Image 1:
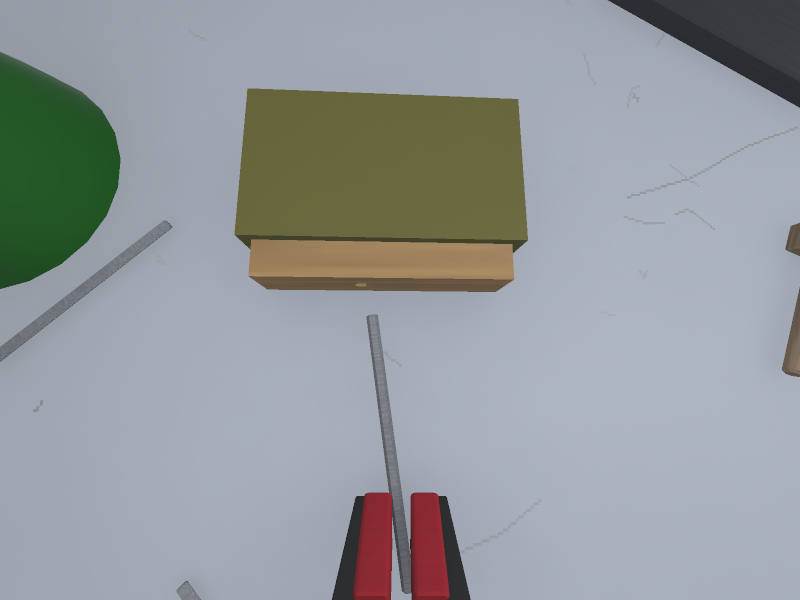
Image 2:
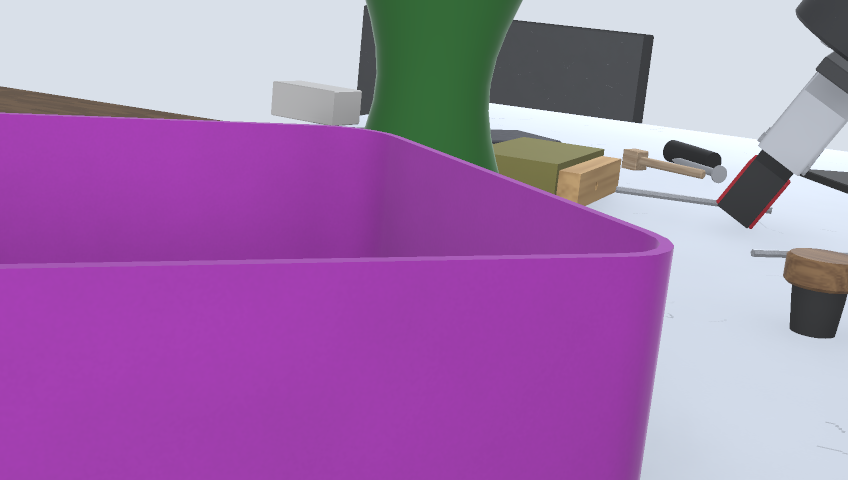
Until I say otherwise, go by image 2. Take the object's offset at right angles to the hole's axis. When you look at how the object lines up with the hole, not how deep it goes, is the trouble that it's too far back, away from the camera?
Yes

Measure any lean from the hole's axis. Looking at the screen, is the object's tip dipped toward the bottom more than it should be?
Yes

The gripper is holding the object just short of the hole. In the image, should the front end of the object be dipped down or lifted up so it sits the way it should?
up

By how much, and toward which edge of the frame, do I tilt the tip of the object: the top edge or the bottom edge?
2° toward the top edge

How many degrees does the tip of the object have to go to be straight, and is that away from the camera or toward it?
8°, away from the camera

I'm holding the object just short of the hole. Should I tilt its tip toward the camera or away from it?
Away from the camera.

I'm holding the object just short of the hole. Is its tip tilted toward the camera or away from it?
Toward the camera.
